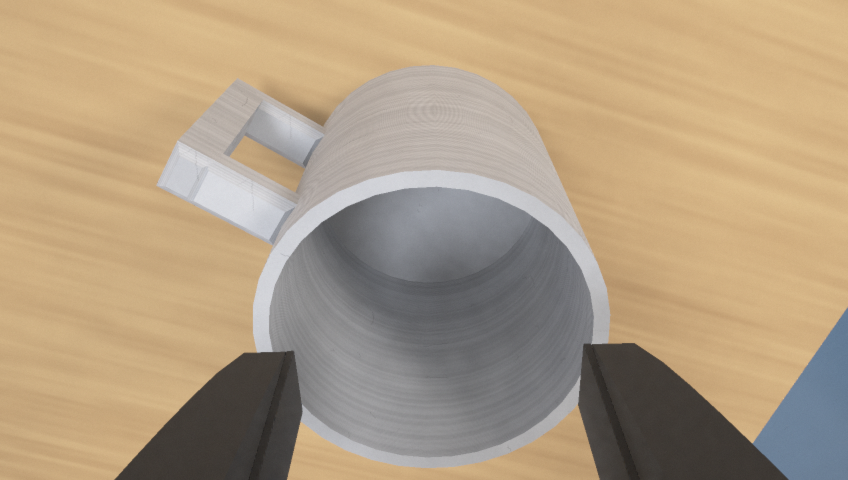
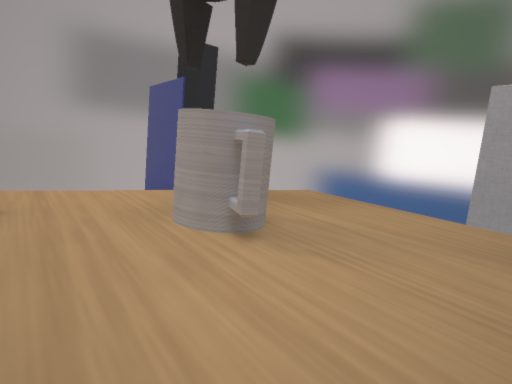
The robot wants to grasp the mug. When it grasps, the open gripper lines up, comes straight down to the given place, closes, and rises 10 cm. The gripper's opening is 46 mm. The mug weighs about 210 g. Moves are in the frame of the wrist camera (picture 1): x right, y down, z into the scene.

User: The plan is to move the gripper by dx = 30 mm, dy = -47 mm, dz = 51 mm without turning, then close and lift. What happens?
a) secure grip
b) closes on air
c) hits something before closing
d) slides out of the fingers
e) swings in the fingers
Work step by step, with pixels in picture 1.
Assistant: Open fingertips: [462, 138] and [657, 132]
Their height above the table: 54 mm
Way in: a finger hits the mug at [464, 174].
Answer: c
